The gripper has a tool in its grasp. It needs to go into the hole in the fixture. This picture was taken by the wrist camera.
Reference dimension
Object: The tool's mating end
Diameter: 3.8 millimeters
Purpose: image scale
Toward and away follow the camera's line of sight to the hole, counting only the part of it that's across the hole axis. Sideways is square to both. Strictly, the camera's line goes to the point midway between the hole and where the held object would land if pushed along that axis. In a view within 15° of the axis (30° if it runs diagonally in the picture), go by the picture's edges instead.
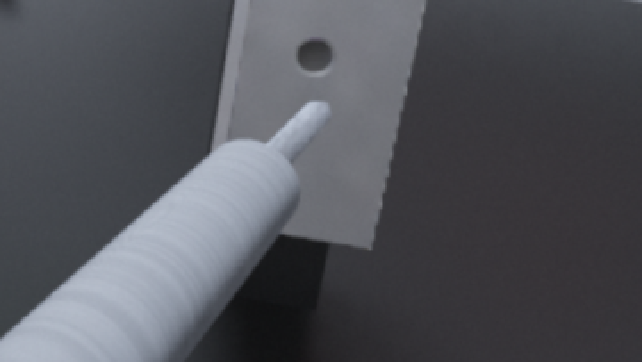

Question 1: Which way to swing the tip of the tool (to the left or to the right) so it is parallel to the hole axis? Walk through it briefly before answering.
Tip at [326, 104]
50 mm back along its center line: [210, 228]
If it were straight, that would be at [395, 277]
The difference has a component of 154.9 px to the left
At about 10.53 px/mm, that's 154.9 / 10.53 = 14.7 mm
Its tail end leans asin(14.7 / 50) = 17° that way, so its tip points to the right
=> Left
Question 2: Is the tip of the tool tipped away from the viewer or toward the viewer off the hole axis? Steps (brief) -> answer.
Tip at [326, 104]
50 mm back along its center line: [210, 228]
If it were straight, that would be at [395, 277]
The difference has a component of 82.6 px toward the viewer
At about 9.55 px/mm, that's 82.6 / 9.55 = 8.6 mm
Its tail end leans asin(8.6 / 50) = 10° that way, so its tip points away from the viewer
=> Away
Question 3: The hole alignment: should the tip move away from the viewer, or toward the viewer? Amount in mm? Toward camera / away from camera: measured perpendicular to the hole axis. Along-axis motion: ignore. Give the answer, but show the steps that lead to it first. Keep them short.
Tip at [326, 104], hole at [314, 57]
Gap along the axis ≈ 17.4 mm
Pushed straight in, it lands at [312, 69]
Its miss has a component of 10.8 px away from the viewer
Scale that way ≈ 5.86 px/mm
Offset = 10.8 / 5.86 = 1.8 mm
=> Toward, 1.8 mm
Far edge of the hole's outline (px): [321, 72]
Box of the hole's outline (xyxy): [296, 40, 333, 73]
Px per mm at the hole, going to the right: 6.5
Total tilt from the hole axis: 20 deg
